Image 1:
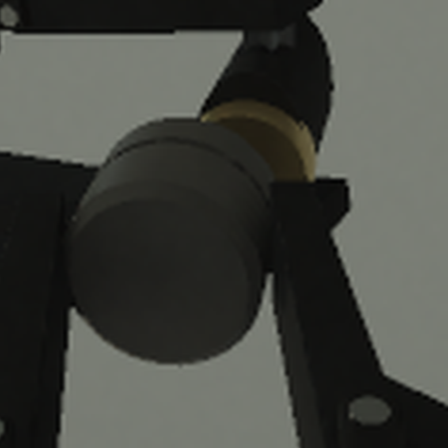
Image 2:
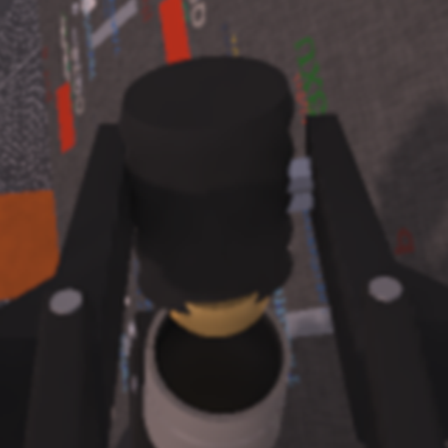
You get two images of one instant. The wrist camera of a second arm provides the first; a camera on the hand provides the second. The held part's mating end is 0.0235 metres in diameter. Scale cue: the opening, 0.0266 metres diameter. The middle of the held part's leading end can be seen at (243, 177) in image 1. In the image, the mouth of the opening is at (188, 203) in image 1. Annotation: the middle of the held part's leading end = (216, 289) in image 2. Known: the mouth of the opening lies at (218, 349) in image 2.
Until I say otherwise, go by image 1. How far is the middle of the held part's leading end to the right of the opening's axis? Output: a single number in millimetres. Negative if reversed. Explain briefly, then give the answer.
Tip at (243, 177), opening at (188, 203)
Gap along the axis ≈ 9.8 mm
Pushed straight in, it lands at (234, 205)
Its miss has a component of 43.6 px right
Scale that way ≈ 6.01 px/mm
Offset = 43.6 / 6.01 = 7.3 mm
=> 7.3
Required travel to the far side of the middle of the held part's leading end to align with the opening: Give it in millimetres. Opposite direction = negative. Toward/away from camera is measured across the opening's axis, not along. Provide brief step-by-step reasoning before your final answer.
Image 1: tip at (243, 177), opening at (188, 203)
Image 2: tip at (216, 289), opening at (218, 349)
Let g be the gap along the axis, d the offset away from image 1's camera, and s the offset to the right in image 1
s ≈ 7.2 mm
In image 1 it looks 7.7 mm out along the axis: 0.52 g - 0.86 d + 0.03 s = 7.7
In image 2 it looks -1.8 mm across the axis (right is positive): -0.82 d - 0.57 s = -1.8
Solving: g = 9.7 mm, d = -2.8 mm
=> 2.8
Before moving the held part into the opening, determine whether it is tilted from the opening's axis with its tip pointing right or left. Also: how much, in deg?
2 degrees left
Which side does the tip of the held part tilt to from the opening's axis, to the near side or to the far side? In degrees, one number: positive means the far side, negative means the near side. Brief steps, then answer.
Tip at (243, 177)
50 mm back along its center line: (282, 88)
If it were straight, that would be at (279, 66)
The difference has a component of 18.6 px to the far side
At about 4.31 px/mm, that's 18.6 / 4.31 = 4.3 mm
Its tail end leans asin(4.3 / 50) = 5° that way, so its tip points to the near side
=> -5
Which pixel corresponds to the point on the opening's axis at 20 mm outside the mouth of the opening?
(209, 149)
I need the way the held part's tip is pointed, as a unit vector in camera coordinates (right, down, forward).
[-0.22, 0.17, -0.96]
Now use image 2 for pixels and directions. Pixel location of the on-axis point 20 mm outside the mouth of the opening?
(224, 290)
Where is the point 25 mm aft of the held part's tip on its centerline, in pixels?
(212, 212)
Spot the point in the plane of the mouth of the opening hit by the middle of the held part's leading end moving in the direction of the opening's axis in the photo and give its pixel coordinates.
(213, 316)
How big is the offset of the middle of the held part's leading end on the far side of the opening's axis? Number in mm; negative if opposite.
7.6
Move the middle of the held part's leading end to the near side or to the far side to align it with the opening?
Near side
